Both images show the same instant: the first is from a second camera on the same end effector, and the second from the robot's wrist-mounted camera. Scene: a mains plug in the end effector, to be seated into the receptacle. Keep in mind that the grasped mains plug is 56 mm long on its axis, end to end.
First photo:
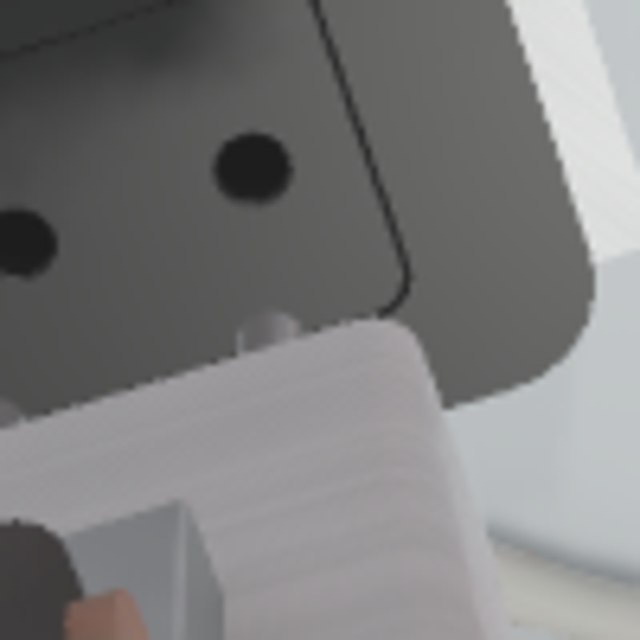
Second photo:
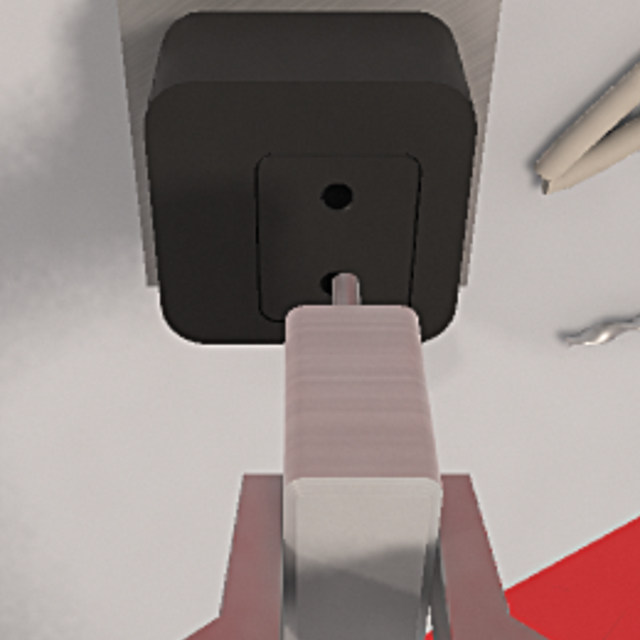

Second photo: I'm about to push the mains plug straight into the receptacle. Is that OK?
Yes. It's lined up and straight, so guide it straight in.
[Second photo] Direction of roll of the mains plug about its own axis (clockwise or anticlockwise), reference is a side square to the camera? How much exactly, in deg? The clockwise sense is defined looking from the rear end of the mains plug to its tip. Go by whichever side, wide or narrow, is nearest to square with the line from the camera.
clockwise, 4°
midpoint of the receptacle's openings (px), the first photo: (134, 208)
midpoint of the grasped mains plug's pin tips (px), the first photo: (131, 381)
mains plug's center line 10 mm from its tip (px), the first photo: (127, 461)
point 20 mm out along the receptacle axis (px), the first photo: (129, 328)
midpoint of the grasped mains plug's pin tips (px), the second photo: (343, 329)
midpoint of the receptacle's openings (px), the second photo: (336, 242)
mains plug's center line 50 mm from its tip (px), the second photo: (356, 557)
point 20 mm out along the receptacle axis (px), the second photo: (339, 306)
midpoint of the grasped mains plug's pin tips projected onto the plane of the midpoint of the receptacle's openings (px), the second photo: (338, 242)
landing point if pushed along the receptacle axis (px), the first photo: (137, 212)
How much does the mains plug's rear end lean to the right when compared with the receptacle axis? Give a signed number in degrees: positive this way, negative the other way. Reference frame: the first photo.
0
